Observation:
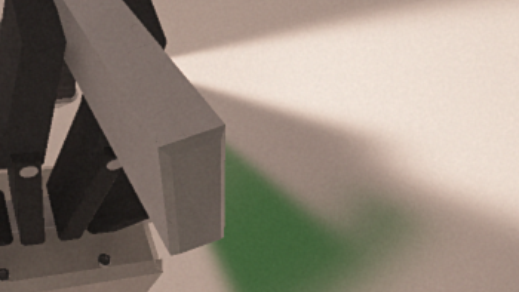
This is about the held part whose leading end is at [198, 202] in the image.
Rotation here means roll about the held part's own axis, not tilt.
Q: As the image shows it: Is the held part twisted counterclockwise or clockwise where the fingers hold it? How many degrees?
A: 17° counterclockwise
